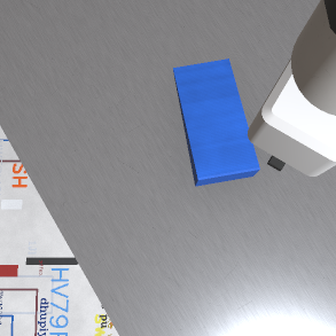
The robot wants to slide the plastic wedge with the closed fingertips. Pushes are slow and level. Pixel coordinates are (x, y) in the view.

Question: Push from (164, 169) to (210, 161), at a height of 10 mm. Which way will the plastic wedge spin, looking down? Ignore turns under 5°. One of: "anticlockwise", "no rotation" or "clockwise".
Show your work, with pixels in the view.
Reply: In the view, it goes mostly right.
The center of mass is at (216, 135).
The push's line passes below the center of mass.
Pushing right, below the center of mass, turns it counterclockwise.
Answer: anticlockwise
